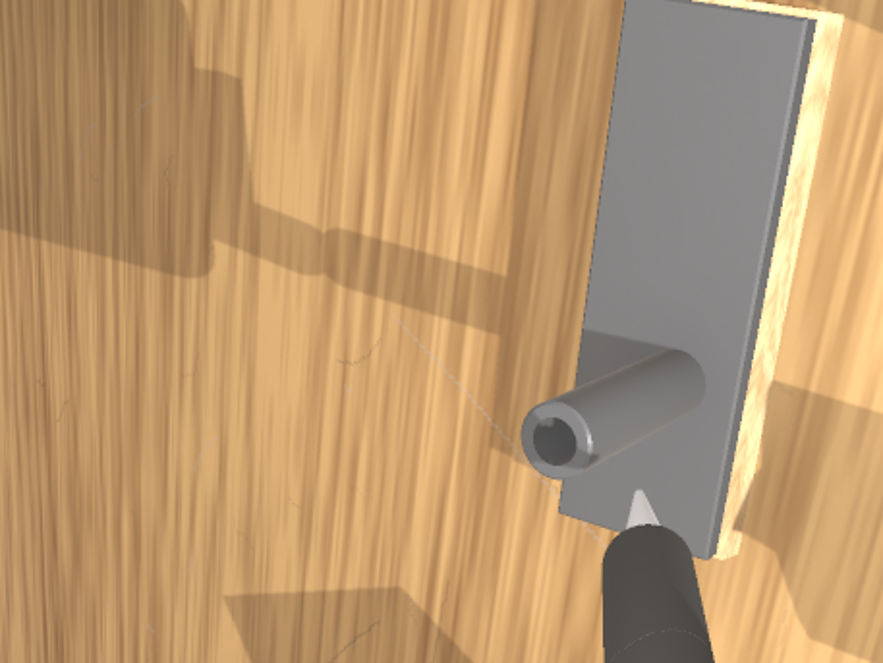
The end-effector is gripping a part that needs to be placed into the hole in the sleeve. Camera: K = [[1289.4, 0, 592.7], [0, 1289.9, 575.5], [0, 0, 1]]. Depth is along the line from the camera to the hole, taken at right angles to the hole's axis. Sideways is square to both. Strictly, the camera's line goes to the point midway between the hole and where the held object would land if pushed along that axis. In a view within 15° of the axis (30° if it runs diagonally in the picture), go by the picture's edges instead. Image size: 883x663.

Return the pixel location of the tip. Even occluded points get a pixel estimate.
(639, 494)
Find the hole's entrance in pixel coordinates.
(554, 441)
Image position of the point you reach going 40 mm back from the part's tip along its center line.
(653, 617)
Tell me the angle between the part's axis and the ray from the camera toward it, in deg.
17°
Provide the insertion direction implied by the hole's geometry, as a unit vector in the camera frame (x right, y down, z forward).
[0.45, -0.32, 0.83]
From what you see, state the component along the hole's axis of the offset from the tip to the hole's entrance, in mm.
5.8 mm
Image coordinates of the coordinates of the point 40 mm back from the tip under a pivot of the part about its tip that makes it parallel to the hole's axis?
(467, 603)
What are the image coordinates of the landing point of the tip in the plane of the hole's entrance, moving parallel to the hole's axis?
(658, 482)
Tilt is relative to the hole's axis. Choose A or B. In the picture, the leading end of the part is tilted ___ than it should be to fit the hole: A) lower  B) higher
B
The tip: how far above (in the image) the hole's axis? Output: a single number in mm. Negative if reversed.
-11.2
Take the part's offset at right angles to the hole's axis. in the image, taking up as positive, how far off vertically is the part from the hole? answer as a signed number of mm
-11.2 mm
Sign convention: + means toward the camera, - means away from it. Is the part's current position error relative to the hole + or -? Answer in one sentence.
The error is +.
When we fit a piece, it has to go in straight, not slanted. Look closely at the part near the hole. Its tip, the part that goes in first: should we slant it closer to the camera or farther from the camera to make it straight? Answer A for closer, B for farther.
A
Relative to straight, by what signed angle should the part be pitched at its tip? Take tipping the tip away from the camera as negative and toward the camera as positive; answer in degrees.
+23°
